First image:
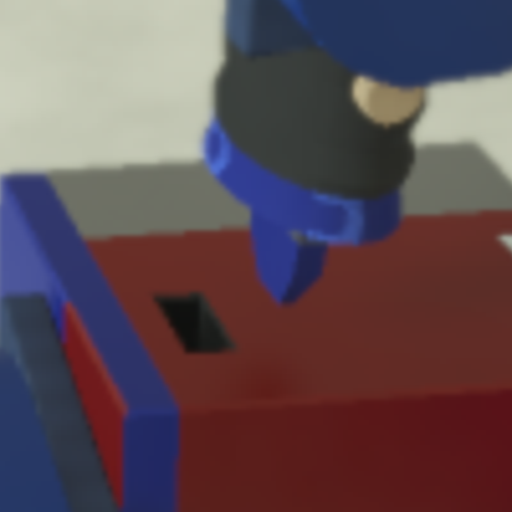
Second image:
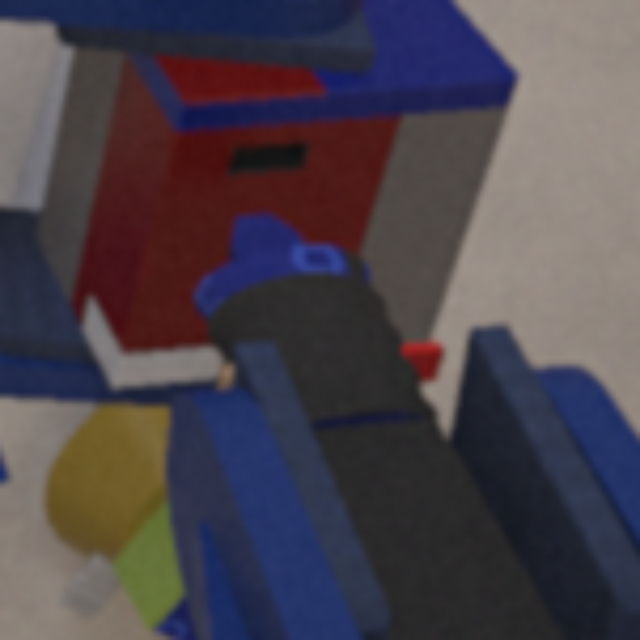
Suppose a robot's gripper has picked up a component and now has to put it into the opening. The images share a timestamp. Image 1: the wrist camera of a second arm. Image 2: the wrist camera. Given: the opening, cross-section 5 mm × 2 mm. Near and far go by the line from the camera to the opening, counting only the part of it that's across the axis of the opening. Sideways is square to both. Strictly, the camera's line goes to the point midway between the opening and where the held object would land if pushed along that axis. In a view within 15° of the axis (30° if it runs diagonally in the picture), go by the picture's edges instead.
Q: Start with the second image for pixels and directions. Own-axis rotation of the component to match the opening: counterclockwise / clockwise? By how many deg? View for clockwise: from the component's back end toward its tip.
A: 7 degrees clockwise
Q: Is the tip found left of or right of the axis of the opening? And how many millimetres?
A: 3.0 mm left
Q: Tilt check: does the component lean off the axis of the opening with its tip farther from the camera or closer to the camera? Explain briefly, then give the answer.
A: If it were straight, the component would be seen about 48° from end-on
It's seen about 51° from end-on
Its back end leans 51 - 48 = 3° farther from the camera, so its tip points closer to the camera
Answer: closer
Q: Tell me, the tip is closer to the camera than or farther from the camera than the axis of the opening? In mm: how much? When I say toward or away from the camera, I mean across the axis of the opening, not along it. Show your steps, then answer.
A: The second image: tip at (252, 218), opening at (269, 158)
The first image: tip at (276, 291), opening at (194, 322)
Let g be the gap along the axis, d the offset away from the second image's camera, and s the offset to the right in the second image
s ≈ -3.0 mm
In the second image it looks 2.7 mm out along the axis: 0.73 g + 0.68 d + 0.01 s = 2.7
In the first image it looks 3.4 mm across the axis (right is positive): 0.58 d - 0.81 s = 3.4
Solving: g = 2.2 mm, d = 1.7 mm
Answer: 1.7 mm farther
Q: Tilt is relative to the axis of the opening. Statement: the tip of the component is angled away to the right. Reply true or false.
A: true
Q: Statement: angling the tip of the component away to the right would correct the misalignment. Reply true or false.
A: false
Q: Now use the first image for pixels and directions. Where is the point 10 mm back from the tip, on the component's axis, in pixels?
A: (317, 91)
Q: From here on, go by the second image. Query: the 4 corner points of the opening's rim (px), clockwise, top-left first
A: (236, 149), (308, 143), (302, 167), (230, 173)
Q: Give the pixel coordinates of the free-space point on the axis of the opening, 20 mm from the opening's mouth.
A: (420, 380)
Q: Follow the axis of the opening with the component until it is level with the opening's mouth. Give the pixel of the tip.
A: (239, 198)
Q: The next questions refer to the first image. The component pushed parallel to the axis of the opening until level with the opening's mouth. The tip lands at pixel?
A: (274, 332)
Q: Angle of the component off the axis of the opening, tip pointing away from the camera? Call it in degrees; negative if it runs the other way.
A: +3
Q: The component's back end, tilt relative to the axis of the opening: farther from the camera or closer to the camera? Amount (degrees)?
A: 3 degrees closer
